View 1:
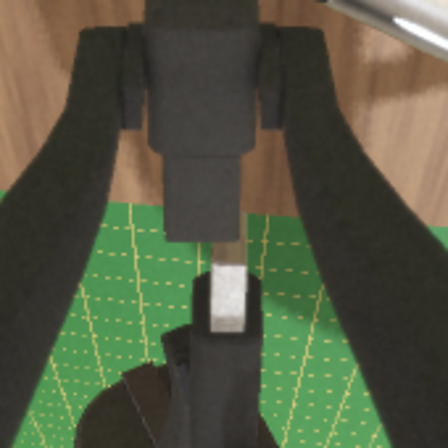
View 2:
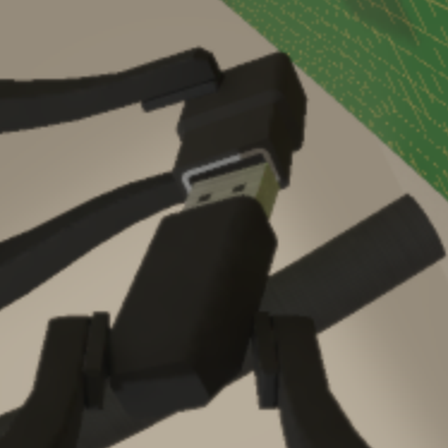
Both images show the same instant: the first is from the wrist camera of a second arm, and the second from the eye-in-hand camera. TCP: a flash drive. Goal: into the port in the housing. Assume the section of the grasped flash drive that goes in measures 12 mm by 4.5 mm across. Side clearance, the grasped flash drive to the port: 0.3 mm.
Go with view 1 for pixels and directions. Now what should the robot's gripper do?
Tilt the flash drive's rear end 6° away from the viewer, pivoting on its tip. Move the flash drive 3.5 mm to the left and 3.7 mm toward the viewer. Then push it straight in.
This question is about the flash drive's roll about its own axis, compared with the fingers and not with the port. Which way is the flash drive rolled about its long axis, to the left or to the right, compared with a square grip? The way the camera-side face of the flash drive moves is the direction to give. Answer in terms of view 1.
left
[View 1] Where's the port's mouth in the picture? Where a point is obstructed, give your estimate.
(201, 195)
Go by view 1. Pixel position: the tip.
(229, 235)
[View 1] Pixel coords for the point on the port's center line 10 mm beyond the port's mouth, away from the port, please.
(201, 253)
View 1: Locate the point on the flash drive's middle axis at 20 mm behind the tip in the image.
(225, 346)
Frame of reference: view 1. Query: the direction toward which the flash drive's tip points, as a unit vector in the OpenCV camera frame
[0.01, -0.91, -0.42]
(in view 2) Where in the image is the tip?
(236, 185)
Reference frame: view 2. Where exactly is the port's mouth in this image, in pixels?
(230, 178)
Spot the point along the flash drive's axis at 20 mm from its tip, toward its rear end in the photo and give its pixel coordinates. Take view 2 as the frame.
(205, 267)
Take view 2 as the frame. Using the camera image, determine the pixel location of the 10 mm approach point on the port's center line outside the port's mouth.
(223, 211)
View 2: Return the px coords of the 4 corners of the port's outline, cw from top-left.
(186, 176), (262, 152), (274, 180), (199, 203)
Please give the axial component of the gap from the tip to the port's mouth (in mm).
10.3 mm
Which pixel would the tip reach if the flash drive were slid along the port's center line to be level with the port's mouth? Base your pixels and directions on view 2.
(243, 151)
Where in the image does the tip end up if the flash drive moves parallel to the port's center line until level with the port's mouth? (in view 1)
(230, 176)
